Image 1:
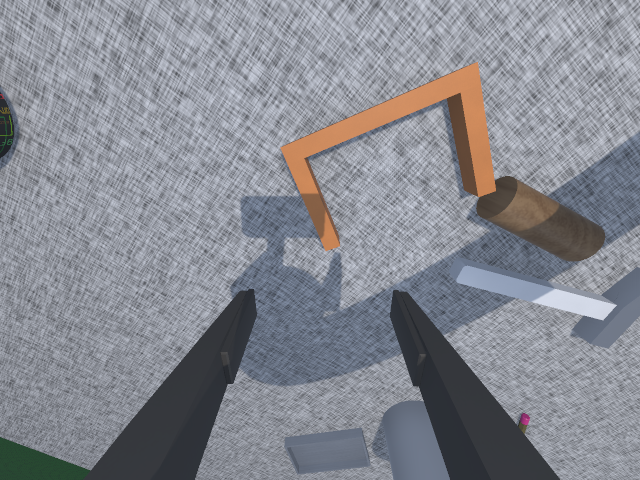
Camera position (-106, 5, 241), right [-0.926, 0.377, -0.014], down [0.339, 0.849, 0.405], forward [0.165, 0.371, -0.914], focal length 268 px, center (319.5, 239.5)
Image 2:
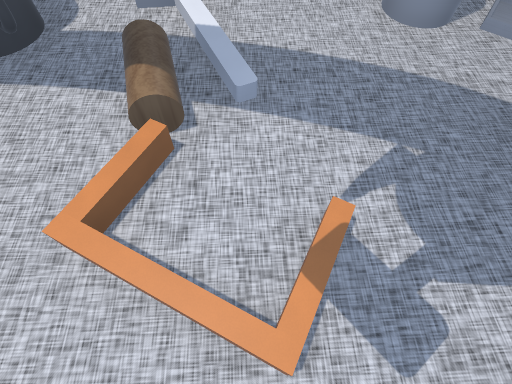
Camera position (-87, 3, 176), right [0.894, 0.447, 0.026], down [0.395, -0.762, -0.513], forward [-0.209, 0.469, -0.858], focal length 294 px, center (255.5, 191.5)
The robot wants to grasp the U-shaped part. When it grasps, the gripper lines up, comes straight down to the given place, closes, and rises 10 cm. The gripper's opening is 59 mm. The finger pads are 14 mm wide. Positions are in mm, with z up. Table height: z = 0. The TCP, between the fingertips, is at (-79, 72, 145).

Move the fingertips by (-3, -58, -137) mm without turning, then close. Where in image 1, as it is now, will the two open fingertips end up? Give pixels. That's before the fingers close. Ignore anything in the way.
(265, 144) and (336, 144)

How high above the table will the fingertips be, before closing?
8 mm

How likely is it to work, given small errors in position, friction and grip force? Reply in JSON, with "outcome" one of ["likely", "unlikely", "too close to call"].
{"outcome": "unlikely"}
